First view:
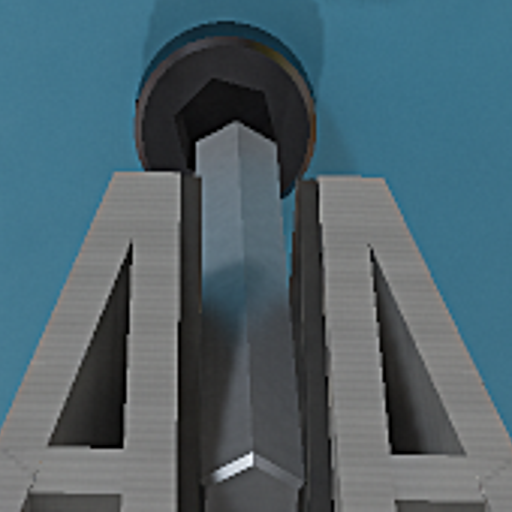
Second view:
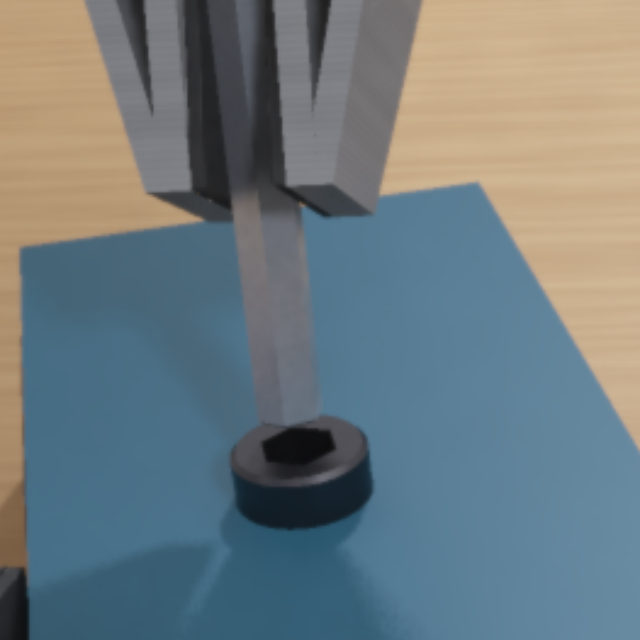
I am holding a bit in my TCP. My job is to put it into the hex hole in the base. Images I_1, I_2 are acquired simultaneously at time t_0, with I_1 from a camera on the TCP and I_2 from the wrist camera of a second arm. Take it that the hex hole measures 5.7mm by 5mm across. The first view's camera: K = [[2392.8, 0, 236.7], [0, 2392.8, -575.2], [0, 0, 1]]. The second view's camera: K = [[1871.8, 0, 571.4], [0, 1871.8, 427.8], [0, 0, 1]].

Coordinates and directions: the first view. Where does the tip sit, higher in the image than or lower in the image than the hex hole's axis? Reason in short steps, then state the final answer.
Tip at x=235, y=162, hex hole at x=225, y=130
Gap along the axis ≈ 1.5 mm
Pushed straight in, it lands at x=234, y=155
Its miss has a component of 25.0 px toward the bottom of the picture
Scale that way ≈ 19.1 px/mm
Offset = 25.0 / 19.1 = 1.3 mm
Answer: Lower

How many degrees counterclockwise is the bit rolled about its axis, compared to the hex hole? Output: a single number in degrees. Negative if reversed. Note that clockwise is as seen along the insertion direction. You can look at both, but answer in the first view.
-16

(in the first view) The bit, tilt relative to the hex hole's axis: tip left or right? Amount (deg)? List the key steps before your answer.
Tip at x=235, y=162
30 mm back along its center line: x=249, y=490
If it were straight, that would be at x=242, y=367
The difference has a component of 8.0 px right
At about 25.12 px/mm, that's 8.0 / 25.12 = 0.3 mm
Its back end leans asin(0.3 / 30) = 1° that way, so its tip points left
Answer: Left, 1°

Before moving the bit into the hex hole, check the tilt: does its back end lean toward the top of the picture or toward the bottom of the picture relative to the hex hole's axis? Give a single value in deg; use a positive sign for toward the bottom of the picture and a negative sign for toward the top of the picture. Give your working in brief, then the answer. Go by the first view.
Tip at x=235, y=162
30 mm back along its center line: x=249, y=490
If it were straight, that would be at x=242, y=367
The difference has a component of 126.9 px toward the bottom of the picture
At about 25.5 px/mm, that's 126.9 / 25.5 = 5.0 mm
Its back end leans asin(5.0 / 30) = 10° that way, so its tip points toward the top of the picture
Answer: +10

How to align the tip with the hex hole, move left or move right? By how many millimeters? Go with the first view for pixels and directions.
Left, 0.5 mm
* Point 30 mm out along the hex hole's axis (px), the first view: x=229, y=321
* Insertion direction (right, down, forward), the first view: [-0.01, 0.04, 1.00]
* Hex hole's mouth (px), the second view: x=298, y=445
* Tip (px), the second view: x=291, y=418
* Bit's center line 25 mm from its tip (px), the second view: x=250, y=60
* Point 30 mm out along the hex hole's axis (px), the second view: x=242, y=29
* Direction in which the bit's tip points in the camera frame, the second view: [0.06, 0.94, 0.35]
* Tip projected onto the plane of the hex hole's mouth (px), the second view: x=293, y=436

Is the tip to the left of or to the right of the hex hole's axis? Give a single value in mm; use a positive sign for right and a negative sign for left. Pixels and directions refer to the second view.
-0.2

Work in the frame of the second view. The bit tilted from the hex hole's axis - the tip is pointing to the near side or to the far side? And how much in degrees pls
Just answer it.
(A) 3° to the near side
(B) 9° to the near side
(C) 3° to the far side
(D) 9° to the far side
B

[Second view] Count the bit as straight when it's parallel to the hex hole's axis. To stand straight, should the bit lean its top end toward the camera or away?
toward
